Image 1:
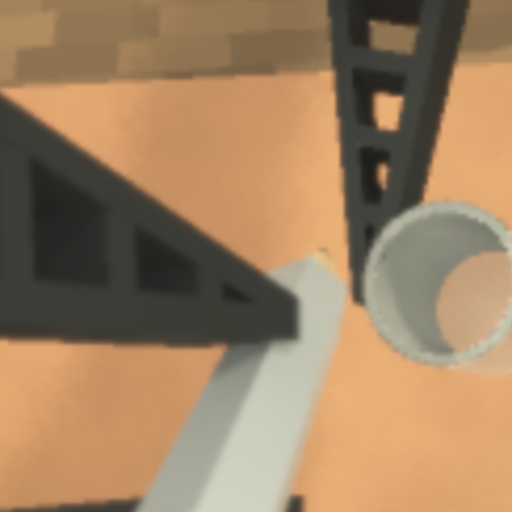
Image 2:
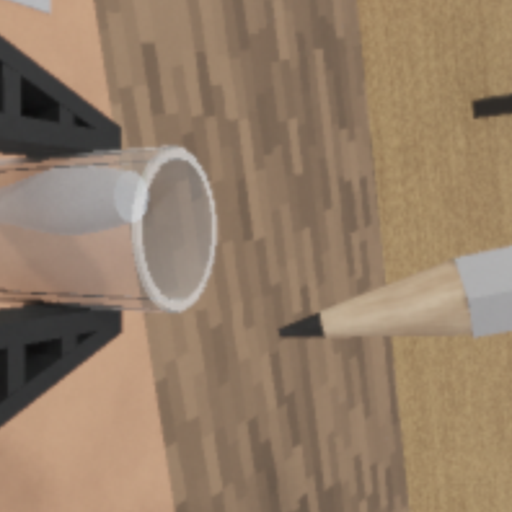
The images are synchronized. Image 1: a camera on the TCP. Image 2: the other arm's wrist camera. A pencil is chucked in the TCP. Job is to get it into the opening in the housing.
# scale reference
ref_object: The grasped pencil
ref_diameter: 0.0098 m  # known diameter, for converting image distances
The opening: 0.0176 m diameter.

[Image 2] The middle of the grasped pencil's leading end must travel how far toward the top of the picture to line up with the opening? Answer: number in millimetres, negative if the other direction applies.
12
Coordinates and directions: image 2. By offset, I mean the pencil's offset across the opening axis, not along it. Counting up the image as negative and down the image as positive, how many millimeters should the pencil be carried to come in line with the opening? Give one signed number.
-12 mm
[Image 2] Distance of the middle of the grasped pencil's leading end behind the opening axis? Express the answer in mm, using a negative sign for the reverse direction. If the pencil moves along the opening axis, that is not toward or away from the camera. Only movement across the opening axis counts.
1
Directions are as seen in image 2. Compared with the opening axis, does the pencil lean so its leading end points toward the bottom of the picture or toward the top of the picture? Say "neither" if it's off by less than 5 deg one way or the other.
down
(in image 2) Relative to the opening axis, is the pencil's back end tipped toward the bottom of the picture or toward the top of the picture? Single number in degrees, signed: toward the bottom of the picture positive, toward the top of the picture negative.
-14.1
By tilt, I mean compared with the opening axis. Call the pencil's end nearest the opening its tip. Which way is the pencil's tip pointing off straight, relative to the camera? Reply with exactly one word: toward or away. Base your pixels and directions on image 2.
toward
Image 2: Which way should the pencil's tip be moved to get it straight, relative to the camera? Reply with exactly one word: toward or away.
away
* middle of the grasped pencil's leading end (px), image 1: [324, 252]
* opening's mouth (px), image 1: [442, 283]
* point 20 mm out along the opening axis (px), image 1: [409, 266]
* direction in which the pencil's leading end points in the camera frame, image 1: [0.14, -0.42, 0.90]
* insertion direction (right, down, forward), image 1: [0.30, -0.06, 0.95]
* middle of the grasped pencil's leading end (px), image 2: [279, 332]
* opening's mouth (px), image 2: [179, 229]
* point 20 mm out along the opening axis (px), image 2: [340, 228]
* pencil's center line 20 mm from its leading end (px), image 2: [464, 296]
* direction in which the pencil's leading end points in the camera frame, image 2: [-0.94, 0.22, 0.26]
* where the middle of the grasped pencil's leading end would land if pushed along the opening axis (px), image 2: [179, 326]
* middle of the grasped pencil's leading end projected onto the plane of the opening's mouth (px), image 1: [352, 264]
